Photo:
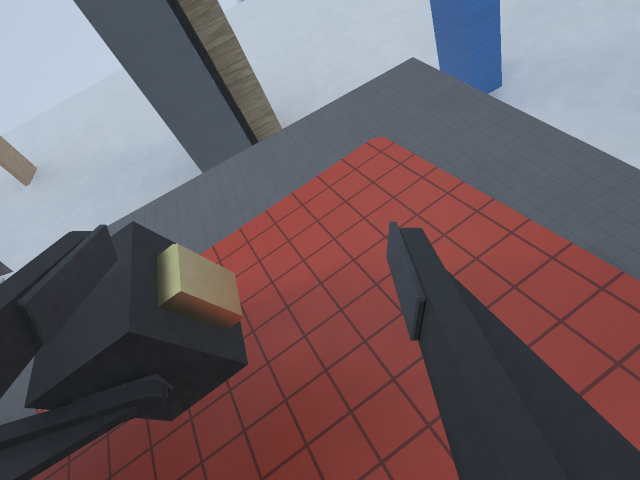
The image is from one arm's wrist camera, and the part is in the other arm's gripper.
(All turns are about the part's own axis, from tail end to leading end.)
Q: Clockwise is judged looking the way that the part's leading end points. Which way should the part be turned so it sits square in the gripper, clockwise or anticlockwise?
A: anticlockwise

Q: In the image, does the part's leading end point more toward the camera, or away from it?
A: toward
